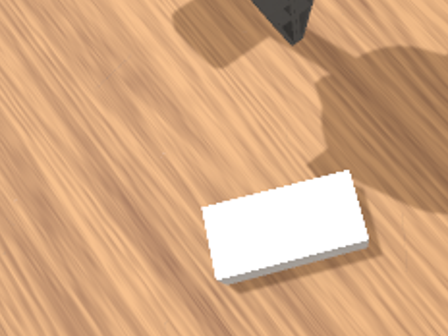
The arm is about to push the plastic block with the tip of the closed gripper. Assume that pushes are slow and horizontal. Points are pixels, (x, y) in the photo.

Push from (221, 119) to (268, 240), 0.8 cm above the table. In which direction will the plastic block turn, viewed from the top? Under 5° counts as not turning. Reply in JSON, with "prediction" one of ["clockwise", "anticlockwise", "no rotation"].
{"prediction": "anticlockwise"}
